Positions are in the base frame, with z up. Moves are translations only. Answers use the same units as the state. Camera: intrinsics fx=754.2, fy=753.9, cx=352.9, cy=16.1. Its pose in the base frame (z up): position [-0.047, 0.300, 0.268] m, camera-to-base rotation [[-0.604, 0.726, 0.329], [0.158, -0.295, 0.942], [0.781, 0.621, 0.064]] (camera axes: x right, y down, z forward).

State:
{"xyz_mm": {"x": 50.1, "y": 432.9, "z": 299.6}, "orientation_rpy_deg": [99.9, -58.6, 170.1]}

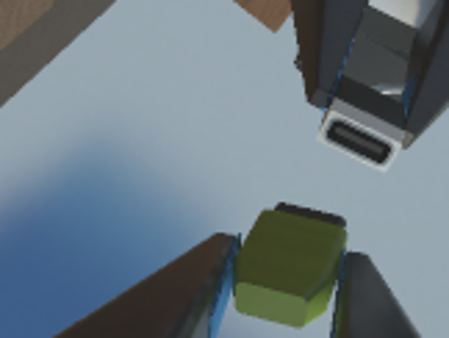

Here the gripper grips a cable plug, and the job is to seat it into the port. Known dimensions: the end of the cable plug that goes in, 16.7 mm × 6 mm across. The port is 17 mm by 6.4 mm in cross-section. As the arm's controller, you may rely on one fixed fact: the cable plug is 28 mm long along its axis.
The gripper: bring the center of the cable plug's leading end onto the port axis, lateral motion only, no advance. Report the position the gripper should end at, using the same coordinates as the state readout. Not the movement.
{"x": 41.4, "y": 433.1, "z": 303.2}
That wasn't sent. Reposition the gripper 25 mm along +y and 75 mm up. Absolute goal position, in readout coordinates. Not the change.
{"x": 50.1, "y": 457.9, "z": 374.6}
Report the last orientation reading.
[99.9, -58.6, 170.1]
